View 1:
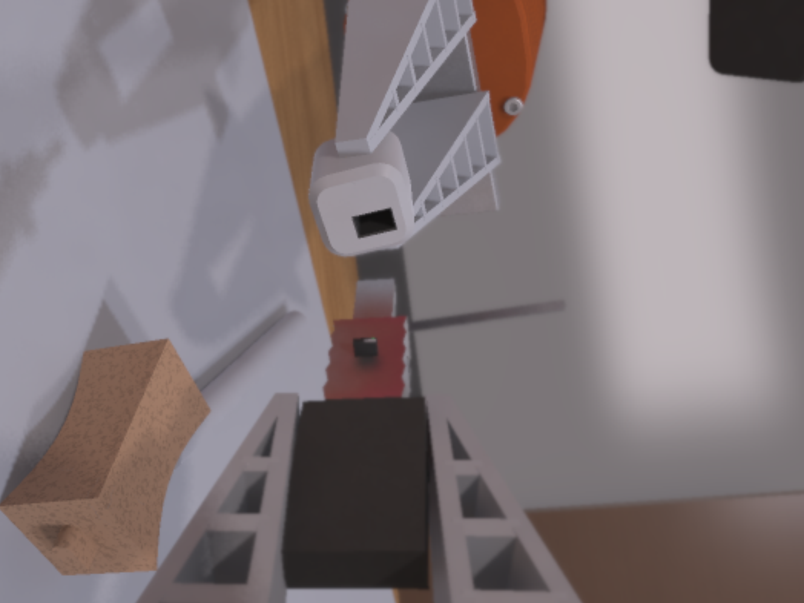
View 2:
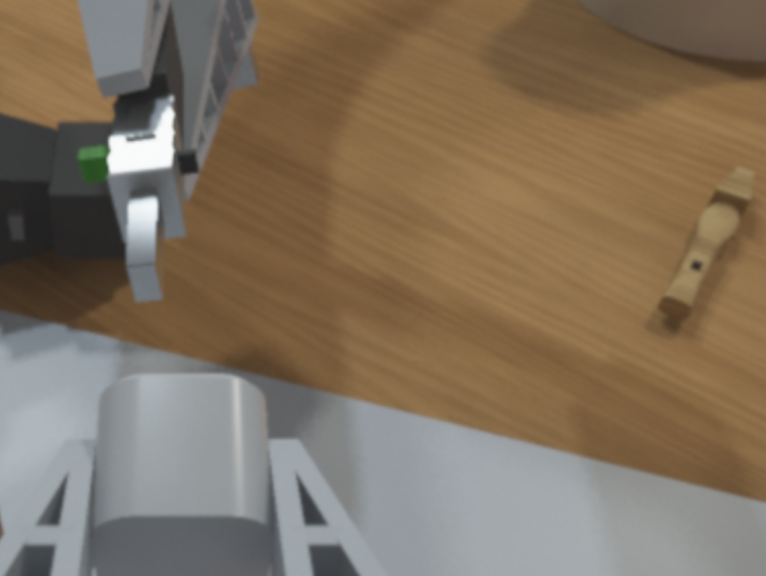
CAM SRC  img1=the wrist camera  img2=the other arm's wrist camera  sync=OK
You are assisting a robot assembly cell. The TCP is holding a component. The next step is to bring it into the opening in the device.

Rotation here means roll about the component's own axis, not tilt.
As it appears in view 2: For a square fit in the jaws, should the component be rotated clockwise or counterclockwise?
Counterclockwise
